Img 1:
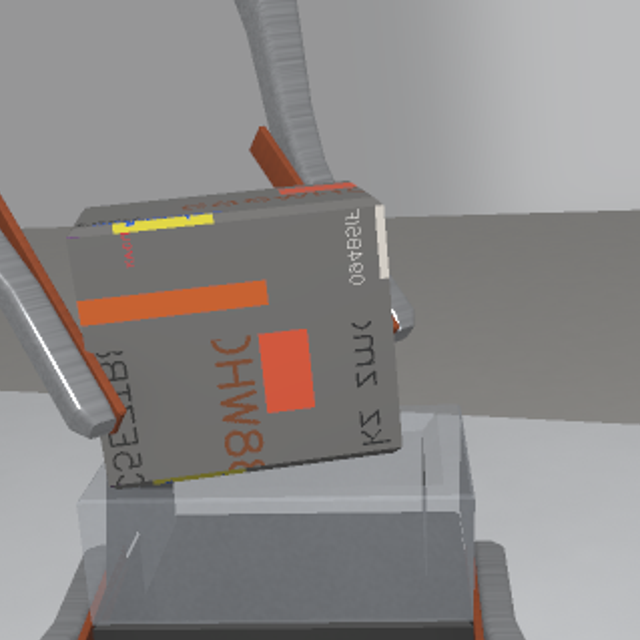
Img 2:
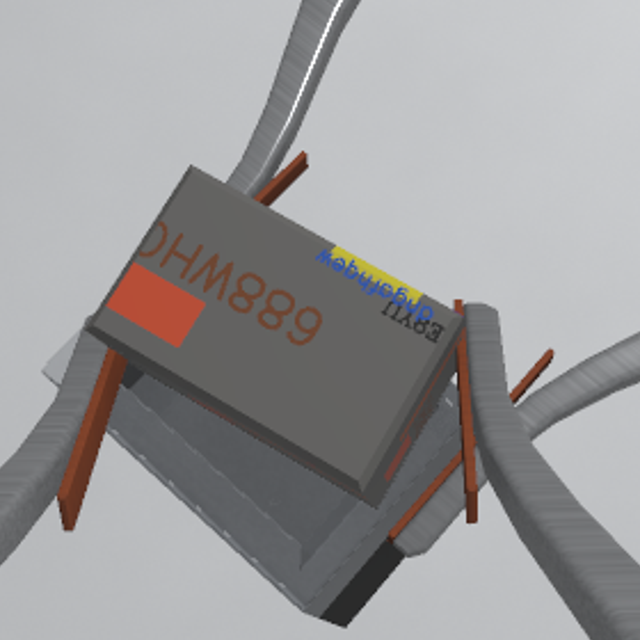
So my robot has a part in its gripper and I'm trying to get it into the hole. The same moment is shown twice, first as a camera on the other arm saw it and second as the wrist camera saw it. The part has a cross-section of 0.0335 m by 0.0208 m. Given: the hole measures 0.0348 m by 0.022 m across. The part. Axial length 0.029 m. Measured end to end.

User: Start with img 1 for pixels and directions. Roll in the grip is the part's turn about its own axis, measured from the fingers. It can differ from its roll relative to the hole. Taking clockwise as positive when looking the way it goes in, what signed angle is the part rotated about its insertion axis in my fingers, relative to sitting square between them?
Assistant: 31°

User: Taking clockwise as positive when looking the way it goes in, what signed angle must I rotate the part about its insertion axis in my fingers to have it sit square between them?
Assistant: -31°

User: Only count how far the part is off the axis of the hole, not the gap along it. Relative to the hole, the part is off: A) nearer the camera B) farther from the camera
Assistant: A

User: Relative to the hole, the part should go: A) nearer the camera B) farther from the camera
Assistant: B

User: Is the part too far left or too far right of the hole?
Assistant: left

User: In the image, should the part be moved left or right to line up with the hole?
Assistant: Right

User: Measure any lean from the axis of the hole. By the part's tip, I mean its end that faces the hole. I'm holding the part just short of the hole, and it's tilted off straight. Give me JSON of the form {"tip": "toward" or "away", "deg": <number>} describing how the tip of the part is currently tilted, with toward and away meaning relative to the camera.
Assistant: {"tip": "toward", "deg": 2}

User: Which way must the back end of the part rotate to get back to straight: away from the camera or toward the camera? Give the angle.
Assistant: Toward the camera, 2°

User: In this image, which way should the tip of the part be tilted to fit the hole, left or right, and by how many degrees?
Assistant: Left, 3 degrees

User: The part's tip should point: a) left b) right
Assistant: a

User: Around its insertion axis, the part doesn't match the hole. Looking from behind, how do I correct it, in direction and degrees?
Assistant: Clockwise by 11°

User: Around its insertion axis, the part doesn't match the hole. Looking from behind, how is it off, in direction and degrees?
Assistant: Counter-clockwise by 11°
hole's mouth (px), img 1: [287, 447]
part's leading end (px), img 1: [252, 445]
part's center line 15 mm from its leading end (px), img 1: [237, 325]
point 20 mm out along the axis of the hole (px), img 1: [279, 292]
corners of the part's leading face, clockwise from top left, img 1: [124, 439], [368, 407], [394, 452], [118, 489]
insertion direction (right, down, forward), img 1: [0.02, 0.93, 0.38]
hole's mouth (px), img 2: [255, 386]
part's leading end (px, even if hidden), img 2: [303, 368]
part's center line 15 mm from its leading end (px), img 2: [288, 346]
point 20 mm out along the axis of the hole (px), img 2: [225, 348]
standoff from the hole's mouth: 2.4 mm
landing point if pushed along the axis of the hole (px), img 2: [305, 372]
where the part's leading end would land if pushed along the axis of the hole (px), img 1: [254, 463]

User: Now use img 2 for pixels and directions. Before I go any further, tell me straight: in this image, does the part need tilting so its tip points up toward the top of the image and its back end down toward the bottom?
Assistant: No

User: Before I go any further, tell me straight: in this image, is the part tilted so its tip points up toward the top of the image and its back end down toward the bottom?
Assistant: Yes

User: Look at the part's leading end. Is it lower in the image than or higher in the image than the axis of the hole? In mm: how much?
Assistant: higher, 1.7 mm

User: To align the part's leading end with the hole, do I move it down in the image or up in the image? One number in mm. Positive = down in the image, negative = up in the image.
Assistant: 1.7
